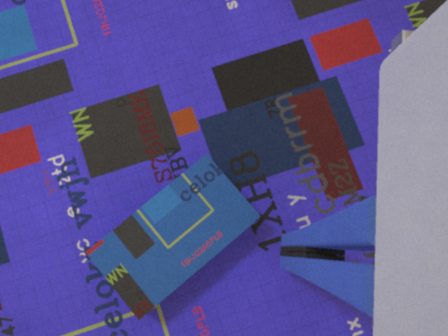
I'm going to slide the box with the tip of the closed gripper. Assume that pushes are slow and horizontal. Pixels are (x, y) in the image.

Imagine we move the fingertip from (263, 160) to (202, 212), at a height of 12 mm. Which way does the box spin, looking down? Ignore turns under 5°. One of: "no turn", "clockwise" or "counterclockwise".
no turn
